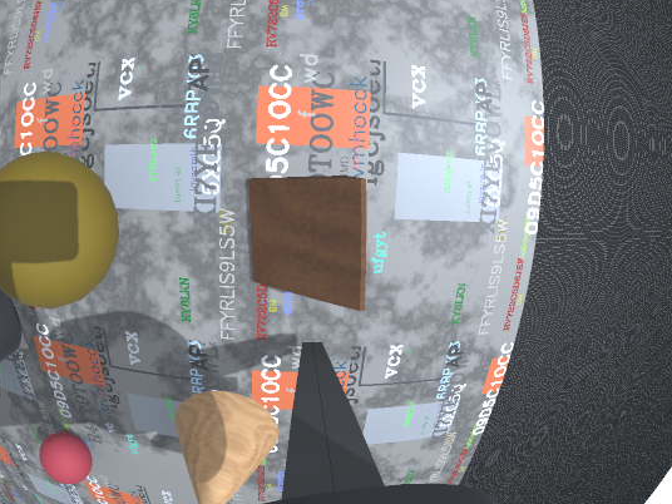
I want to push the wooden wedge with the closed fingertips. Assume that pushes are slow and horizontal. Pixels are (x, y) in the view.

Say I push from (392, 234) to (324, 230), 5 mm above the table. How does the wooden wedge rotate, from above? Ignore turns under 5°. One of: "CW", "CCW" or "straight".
straight
